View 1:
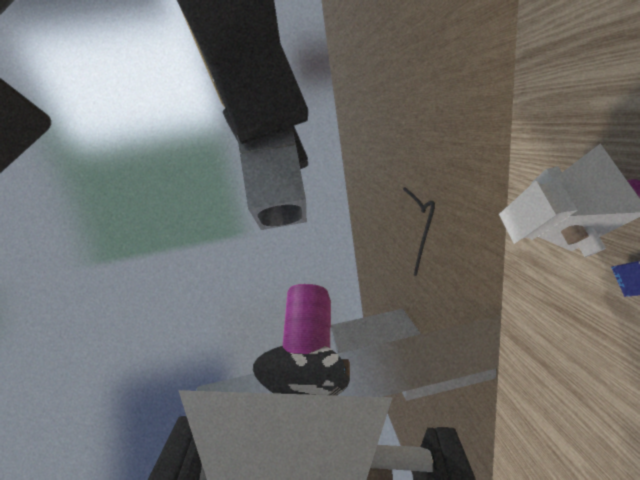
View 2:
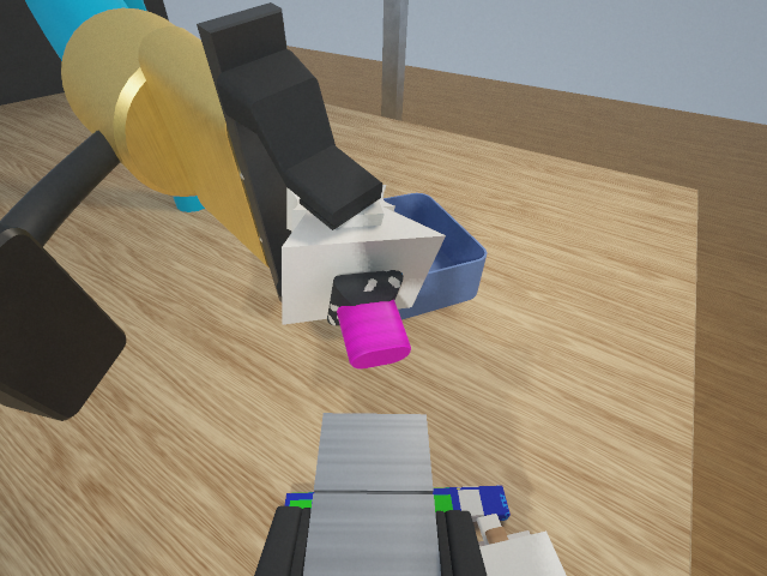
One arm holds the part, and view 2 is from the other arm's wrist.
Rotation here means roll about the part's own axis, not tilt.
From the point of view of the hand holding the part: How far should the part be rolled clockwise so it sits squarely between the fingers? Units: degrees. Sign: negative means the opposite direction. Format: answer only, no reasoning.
8
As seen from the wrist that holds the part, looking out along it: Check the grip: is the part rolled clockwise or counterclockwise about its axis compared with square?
Counterclockwise
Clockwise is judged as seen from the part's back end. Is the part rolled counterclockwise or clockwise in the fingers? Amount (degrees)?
8° counterclockwise
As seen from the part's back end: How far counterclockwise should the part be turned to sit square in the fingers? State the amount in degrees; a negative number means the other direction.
-8
